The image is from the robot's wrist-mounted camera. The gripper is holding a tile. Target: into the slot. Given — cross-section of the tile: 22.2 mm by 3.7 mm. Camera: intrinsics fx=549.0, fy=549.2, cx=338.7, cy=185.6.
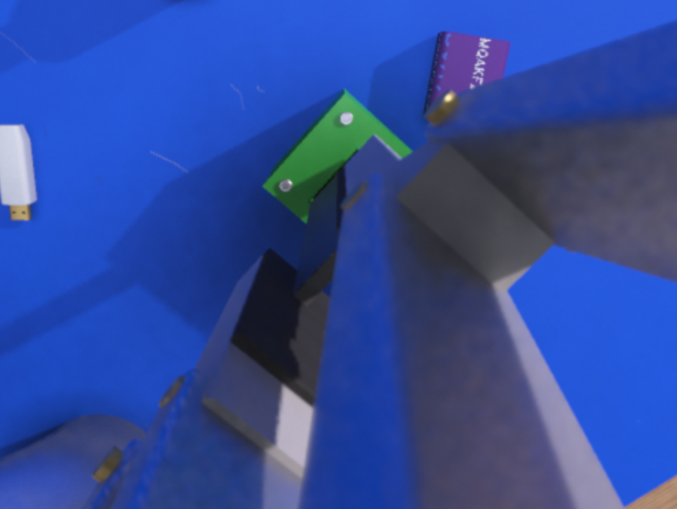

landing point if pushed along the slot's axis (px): x=337, y=181
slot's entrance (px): x=338, y=181
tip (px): x=337, y=182
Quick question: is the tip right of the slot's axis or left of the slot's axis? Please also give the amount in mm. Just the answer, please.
left, 0.4 mm
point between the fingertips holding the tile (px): x=333, y=237
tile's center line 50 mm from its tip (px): x=336, y=227
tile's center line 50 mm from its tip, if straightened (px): x=336, y=227
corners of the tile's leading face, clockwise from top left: x=355, y=153, x=364, y=161, x=318, y=210, x=310, y=203
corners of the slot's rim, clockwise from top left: x=356, y=149, x=368, y=160, x=320, y=211, x=309, y=201
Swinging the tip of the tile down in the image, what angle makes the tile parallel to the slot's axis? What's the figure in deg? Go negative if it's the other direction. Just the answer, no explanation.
0
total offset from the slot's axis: 0.4 mm
